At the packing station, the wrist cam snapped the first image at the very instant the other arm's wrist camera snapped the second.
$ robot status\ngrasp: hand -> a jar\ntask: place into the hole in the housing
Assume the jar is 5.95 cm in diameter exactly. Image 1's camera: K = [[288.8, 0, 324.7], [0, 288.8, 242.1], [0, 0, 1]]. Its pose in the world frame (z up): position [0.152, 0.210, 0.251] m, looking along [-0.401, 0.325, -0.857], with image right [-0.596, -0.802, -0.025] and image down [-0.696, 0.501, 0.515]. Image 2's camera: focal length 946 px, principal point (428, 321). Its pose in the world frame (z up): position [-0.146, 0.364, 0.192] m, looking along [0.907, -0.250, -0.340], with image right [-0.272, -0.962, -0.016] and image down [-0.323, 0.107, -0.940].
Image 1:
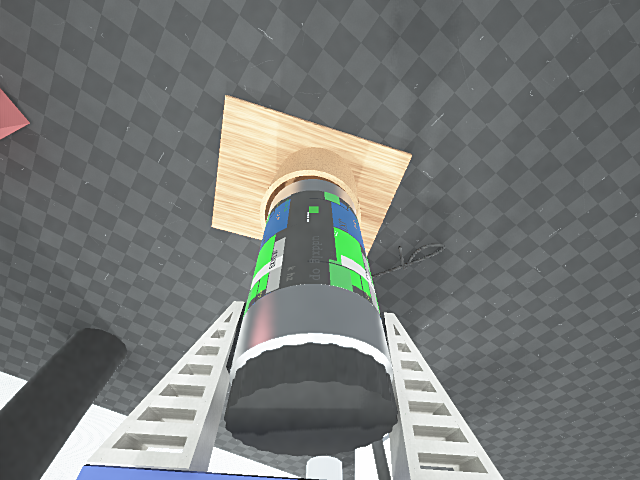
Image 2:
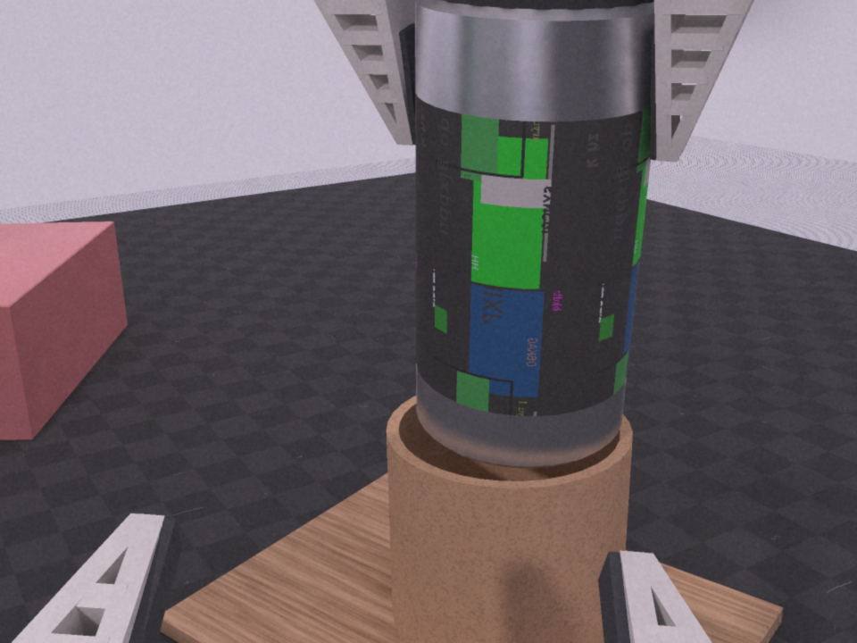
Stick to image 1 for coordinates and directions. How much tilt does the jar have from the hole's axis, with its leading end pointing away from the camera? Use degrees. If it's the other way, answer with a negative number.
-5.0

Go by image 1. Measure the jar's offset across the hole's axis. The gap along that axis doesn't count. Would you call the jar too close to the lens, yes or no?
Yes

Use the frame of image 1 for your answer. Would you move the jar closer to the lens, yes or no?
No

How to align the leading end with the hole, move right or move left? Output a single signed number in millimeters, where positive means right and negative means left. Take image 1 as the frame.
-1.6

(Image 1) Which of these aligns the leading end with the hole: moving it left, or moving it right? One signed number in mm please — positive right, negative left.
-1.6

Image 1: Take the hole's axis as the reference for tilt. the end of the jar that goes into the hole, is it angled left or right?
left

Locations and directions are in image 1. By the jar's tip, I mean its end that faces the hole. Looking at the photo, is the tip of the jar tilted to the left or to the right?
To the left.
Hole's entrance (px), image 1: (310, 219)
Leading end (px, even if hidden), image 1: (312, 218)
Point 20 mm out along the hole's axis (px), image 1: (308, 233)
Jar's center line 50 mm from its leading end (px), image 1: (312, 266)
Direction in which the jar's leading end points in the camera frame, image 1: [-0.03, -0.60, 0.80]
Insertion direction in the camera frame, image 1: [0.03, -0.52, 0.86]
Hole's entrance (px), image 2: (508, 426)
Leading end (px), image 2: (518, 413)
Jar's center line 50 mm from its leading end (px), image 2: (526, 254)
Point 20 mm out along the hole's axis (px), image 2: (509, 362)
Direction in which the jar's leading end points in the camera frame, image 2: [0.00, 0.90, 0.44]
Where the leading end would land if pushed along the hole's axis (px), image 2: (517, 423)
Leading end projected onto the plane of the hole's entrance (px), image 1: (313, 216)
